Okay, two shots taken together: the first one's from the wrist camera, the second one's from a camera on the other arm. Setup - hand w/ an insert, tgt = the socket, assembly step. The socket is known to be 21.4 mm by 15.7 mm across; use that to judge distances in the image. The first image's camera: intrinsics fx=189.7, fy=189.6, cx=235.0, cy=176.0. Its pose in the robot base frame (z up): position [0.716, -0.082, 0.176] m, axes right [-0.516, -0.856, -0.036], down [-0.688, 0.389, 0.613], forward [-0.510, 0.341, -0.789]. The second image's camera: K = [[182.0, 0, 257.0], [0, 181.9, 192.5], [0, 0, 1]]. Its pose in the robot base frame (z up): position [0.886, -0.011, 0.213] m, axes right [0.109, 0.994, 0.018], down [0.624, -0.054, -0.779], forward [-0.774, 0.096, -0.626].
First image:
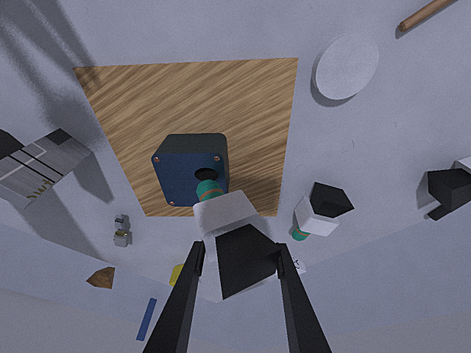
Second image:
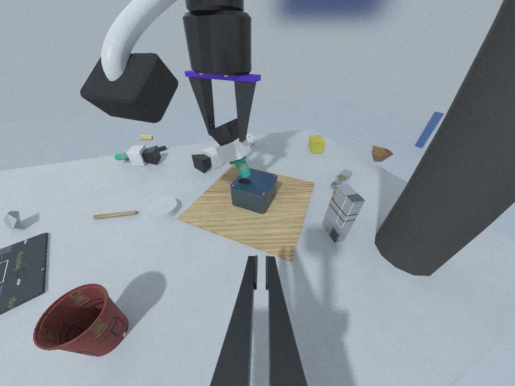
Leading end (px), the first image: (205, 184)
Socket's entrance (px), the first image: (206, 174)
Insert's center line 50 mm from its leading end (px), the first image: (227, 228)
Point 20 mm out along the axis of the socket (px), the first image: (202, 189)
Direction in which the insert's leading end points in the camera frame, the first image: [-0.42, -0.58, 0.70]
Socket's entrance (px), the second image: (244, 181)
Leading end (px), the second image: (246, 176)
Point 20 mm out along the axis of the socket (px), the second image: (244, 170)
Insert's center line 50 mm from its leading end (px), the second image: (233, 147)
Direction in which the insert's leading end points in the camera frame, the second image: [0.38, 0.83, 0.40]
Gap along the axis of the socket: 6.0 mm
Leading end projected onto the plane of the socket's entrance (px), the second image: (246, 179)
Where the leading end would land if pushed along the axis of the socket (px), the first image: (207, 180)
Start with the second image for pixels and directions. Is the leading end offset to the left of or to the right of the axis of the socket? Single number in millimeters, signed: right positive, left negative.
3.1
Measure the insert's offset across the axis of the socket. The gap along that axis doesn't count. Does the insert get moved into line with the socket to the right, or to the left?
left
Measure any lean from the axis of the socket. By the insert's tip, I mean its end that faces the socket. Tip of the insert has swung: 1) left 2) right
2
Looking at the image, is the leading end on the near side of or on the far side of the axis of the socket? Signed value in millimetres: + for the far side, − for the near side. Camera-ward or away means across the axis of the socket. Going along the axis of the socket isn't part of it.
5.8
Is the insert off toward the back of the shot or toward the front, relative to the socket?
Toward the back
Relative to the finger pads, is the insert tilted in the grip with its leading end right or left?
Right
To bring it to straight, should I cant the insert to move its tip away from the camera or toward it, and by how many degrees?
Tip away from the camera, 15°
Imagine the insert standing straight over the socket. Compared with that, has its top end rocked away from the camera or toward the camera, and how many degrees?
Away from the camera, 15 degrees.
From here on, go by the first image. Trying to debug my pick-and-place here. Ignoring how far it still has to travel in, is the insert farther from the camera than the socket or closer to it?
Farther
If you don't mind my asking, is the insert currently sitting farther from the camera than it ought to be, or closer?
farther
